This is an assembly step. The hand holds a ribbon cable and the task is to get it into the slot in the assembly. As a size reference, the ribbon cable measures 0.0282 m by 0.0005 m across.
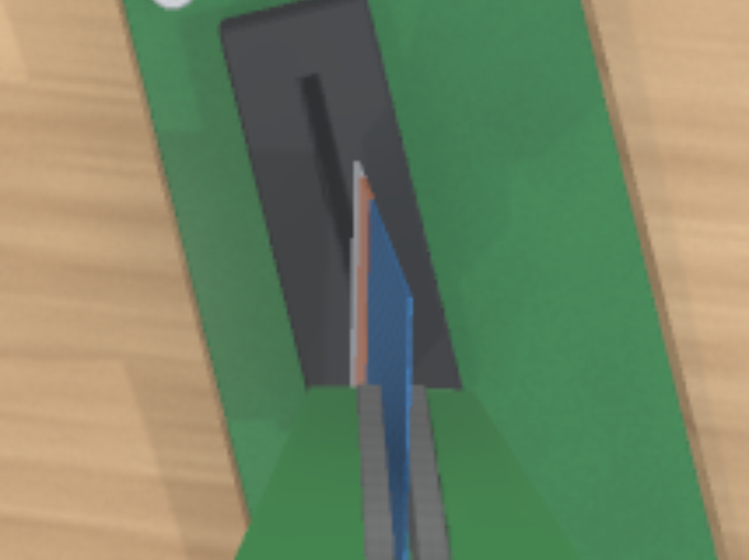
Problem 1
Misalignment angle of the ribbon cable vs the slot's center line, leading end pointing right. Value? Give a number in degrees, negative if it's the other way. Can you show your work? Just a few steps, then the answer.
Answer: Leading end at [353, 312]
30 mm back along its center line: [406, 495]
If it were straight, that would be at [362, 500]
The difference has a component of 44.6 px right
At about 14.0 px/mm, that's 44.6 / 14.0 = 3.2 mm
Its tail end leans asin(3.2 / 30) = 6° that way, so its leading end points left
So: -6
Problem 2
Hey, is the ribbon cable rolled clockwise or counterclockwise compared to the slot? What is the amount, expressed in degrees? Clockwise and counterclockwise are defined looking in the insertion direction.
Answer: clockwise, 15 deg
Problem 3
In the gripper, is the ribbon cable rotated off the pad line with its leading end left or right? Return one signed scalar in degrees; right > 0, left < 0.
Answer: -6
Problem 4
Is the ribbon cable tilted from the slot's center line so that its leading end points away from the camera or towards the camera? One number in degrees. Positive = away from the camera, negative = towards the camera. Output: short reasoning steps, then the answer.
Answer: Leading end at [353, 312]
30 mm back along its center line: [406, 495]
If it were straight, that would be at [362, 500]
The difference has a component of 2.7 px towards the camera
At about 13.94 px/mm, that's 2.7 / 13.94 = 0.2 mm
Its tail end leans asin(0.2 / 30) = 0° that way
So: 0
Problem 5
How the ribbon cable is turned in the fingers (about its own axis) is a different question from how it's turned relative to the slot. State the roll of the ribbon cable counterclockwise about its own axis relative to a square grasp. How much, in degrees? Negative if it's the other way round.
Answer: 0
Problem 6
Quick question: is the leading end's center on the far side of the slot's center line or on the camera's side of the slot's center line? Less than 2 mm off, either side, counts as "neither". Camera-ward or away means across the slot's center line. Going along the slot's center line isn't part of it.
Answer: far side
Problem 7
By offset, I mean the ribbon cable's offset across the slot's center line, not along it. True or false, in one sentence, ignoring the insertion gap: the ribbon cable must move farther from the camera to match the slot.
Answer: False, it must not move farther from the camera.
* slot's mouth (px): [344, 227]
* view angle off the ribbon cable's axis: 25 deg
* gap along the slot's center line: 2.8 mm
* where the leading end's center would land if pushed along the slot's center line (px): [353, 299]
